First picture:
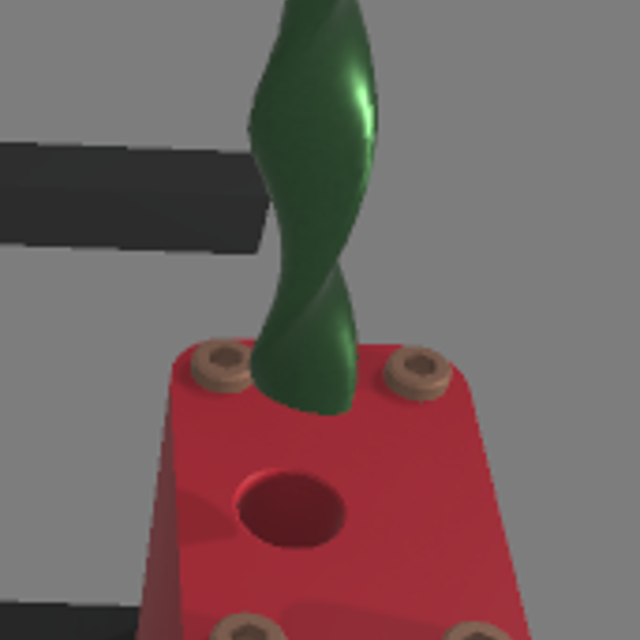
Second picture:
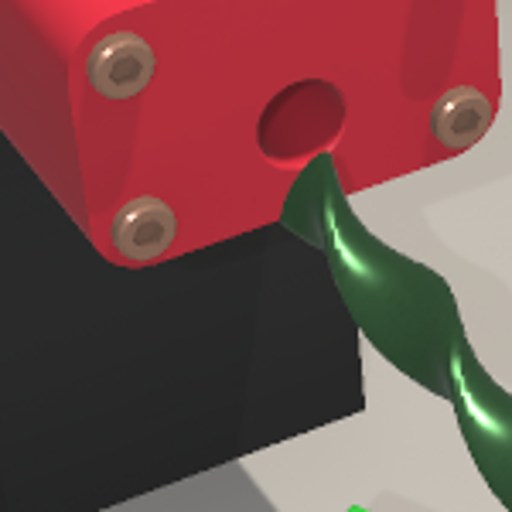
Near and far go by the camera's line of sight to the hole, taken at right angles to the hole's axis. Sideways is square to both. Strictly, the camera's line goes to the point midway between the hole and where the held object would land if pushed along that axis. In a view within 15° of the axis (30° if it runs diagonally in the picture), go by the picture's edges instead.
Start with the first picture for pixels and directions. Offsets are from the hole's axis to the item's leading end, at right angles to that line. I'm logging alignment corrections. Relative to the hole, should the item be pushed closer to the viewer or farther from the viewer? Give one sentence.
It should be pushed closer to the viewer.

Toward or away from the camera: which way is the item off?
Away from the camera

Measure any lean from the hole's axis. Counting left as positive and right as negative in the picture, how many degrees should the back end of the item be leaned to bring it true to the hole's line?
-7°

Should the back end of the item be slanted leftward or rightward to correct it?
It should be slanted rightward.

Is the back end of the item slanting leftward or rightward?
It slants leftward.

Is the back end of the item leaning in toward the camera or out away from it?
toward

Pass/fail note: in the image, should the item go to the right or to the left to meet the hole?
To the right
